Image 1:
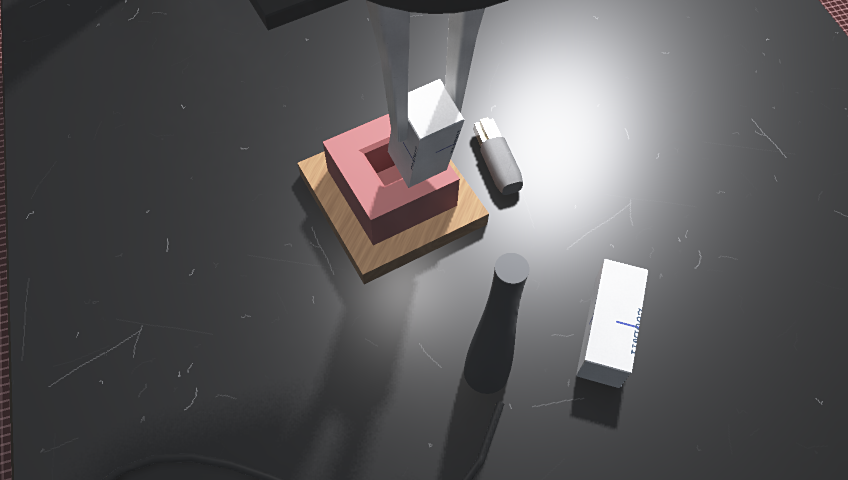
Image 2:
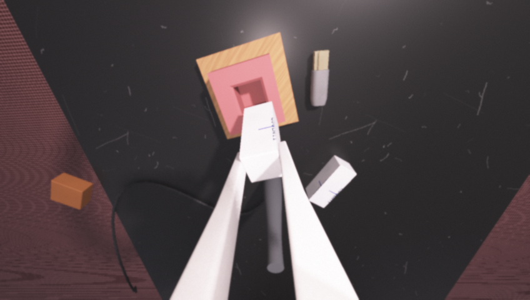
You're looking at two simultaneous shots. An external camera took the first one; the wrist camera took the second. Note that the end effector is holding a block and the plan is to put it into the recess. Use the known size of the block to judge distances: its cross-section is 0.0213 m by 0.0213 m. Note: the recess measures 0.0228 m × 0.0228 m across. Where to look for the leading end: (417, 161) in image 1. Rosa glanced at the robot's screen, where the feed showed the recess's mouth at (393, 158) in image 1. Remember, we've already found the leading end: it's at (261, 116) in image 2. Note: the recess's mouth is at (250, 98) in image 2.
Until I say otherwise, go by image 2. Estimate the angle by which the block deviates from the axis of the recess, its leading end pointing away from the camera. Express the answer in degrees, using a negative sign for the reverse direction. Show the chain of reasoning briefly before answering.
Leading end at (261, 116)
50 mm back along its center line: (263, 161)
If it were straight, that would be at (259, 144)
The difference has a component of 17.2 px away from the camera
At about 1.52 px/mm, that's 17.2 / 1.52 = 11.3 mm
Its rear end leans asin(11.3 / 50) = 13° that way, so its leading end points toward the camera
Answer: -13

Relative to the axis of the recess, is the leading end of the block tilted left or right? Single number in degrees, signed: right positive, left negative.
-5

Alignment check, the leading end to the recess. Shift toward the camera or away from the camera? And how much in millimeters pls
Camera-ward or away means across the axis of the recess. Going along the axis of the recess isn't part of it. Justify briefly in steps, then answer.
Image 2: leading end at (261, 116), recess at (250, 98)
Image 1: leading end at (417, 161), recess at (393, 158)
Let g be the gap along the axis, d the offset away from image 2's camera, and s the offset to the right in image 2
s ≈ 11.3 mm
In image 2 it looks 10.5 mm out along the axis: 0.24 g + 0.96 d - 0.14 s = 10.5
In image 1 it looks -1.6 mm out along the axis: 0.59 g - 0.81 d = -1.6
Solving: g = 10.8 mm, d = 9.9 mm
Answer: Toward, 9.9 mm

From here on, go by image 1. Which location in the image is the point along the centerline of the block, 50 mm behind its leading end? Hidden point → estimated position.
(428, 114)

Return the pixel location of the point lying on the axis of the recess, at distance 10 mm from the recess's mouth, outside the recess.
(393, 146)

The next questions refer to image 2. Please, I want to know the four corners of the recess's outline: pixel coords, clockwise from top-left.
(232, 88), (260, 79), (267, 107), (241, 114)

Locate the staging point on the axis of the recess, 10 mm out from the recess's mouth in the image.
(249, 101)

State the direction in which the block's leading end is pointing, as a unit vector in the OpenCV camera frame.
[-0.01, -0.66, 0.75]

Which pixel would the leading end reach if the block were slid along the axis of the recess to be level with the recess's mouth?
(262, 112)

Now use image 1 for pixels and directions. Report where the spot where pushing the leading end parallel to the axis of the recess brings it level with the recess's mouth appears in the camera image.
(417, 173)
